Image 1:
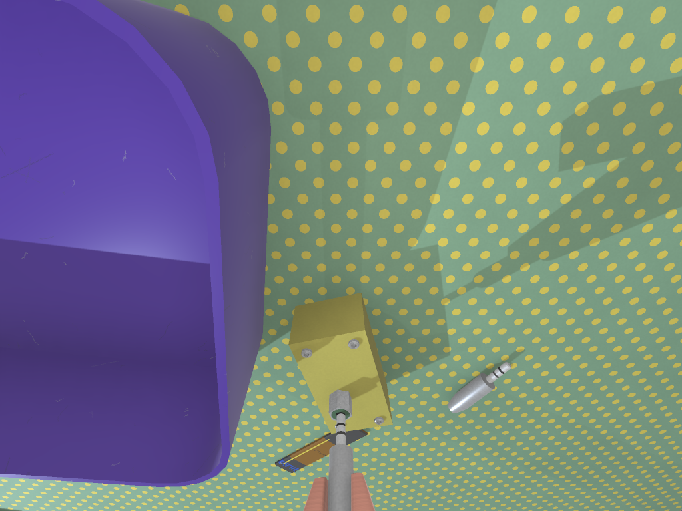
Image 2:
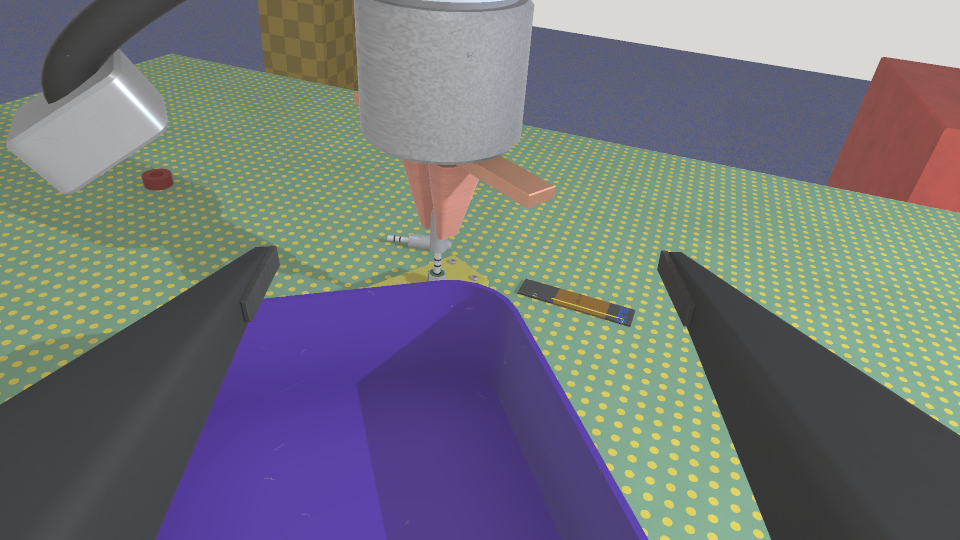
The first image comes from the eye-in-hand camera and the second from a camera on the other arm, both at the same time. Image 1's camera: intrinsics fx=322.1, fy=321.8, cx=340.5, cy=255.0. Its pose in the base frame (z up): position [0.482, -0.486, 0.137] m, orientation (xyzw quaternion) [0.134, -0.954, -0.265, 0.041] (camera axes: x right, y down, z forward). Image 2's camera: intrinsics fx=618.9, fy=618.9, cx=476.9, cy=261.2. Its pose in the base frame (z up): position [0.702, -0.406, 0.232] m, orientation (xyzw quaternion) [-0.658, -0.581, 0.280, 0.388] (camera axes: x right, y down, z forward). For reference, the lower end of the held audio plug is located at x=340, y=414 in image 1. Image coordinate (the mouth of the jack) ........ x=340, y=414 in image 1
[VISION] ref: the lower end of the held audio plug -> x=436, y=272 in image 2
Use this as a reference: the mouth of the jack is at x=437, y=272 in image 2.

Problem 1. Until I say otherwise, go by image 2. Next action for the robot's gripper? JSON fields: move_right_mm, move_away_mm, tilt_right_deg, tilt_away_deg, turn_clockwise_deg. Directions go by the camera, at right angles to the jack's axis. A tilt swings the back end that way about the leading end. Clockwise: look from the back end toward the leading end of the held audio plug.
{"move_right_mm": 0.1, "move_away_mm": -0.1, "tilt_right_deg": 0, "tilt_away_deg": 0, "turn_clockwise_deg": 0}
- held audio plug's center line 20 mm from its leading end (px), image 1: x=341, y=468
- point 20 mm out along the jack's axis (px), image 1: x=340, y=468
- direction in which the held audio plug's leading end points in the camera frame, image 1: [0.00, -0.52, 0.86]
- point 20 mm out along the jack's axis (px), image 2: x=439, y=238
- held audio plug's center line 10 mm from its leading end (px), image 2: x=437, y=255
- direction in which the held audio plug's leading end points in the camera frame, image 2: [-0.08, 0.83, 0.54]
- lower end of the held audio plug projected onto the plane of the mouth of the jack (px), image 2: x=436, y=272
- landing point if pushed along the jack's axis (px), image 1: x=340, y=414
